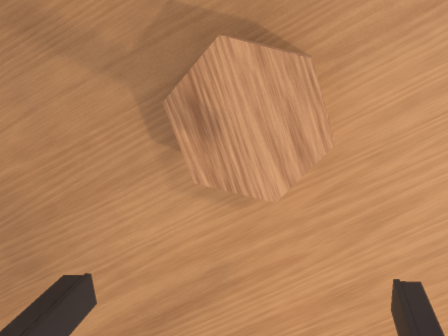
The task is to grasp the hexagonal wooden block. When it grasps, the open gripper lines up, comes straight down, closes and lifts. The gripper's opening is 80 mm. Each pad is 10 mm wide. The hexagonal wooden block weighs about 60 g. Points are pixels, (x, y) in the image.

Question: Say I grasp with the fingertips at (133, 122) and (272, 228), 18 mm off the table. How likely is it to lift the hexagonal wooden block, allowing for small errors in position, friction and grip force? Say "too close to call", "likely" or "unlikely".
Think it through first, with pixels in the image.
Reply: Way in: clear.
The fingers overlap it by 11 mm from their tips.
They meet a corner or a slope.
That's too steep for friction to hold.
Answer: unlikely
